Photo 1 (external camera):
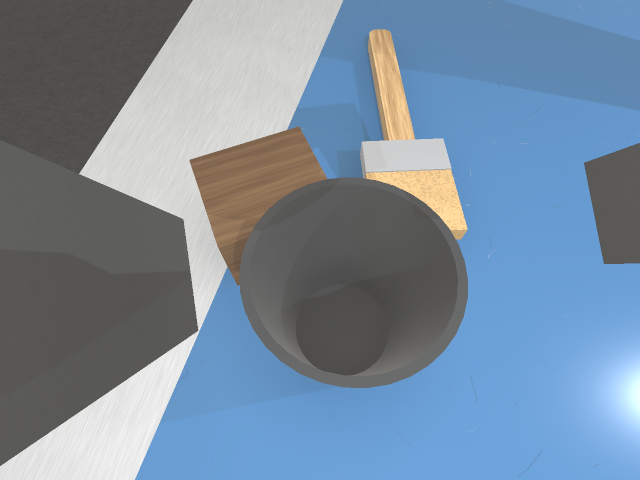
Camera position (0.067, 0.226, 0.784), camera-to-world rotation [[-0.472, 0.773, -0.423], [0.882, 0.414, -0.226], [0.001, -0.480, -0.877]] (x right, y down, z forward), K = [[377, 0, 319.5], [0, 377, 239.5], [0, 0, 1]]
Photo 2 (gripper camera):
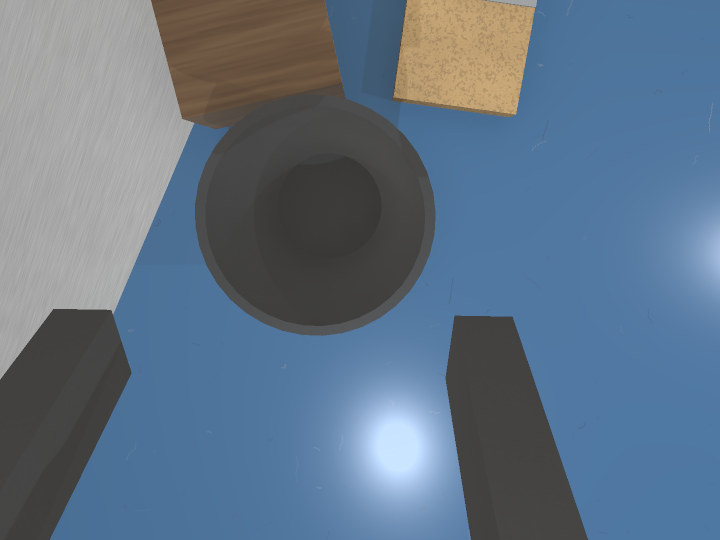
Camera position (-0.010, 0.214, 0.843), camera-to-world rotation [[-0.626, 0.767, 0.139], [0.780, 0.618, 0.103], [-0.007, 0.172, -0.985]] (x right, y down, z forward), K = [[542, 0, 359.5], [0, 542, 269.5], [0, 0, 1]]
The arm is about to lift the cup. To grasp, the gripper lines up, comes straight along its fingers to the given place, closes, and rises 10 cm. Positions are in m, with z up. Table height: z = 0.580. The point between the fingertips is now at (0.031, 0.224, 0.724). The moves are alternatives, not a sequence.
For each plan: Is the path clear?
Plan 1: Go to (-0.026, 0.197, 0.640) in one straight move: No
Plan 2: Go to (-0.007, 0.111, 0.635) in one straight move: No
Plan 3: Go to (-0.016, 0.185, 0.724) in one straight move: Yes
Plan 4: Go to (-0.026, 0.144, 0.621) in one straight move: No
